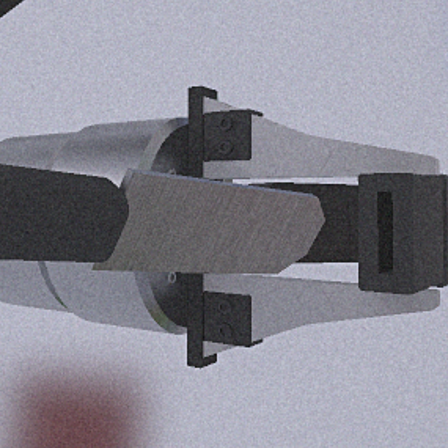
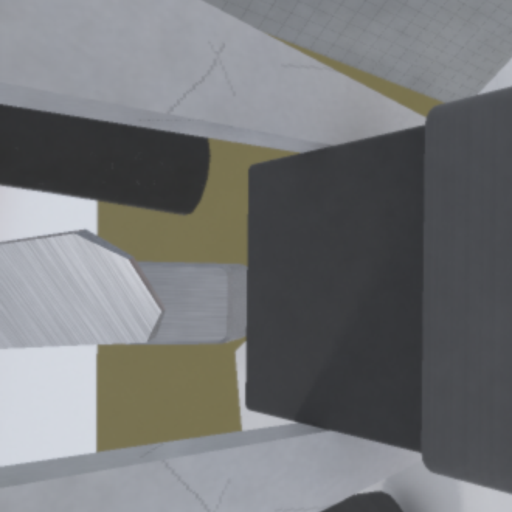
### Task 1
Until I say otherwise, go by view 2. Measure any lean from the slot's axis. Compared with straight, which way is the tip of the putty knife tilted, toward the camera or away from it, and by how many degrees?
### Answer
Away from the camera, 14°

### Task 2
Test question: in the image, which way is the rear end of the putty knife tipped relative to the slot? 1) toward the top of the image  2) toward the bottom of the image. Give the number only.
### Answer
2

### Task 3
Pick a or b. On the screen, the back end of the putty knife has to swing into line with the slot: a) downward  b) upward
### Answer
b

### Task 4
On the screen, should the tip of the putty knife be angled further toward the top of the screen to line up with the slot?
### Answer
No

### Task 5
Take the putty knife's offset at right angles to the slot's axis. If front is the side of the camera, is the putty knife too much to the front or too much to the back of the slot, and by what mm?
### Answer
Too much to the front, 6.9 mm.

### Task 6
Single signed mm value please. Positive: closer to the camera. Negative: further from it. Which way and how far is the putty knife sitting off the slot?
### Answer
6.9

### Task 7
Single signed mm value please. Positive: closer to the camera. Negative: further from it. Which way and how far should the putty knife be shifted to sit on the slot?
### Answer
-6.9
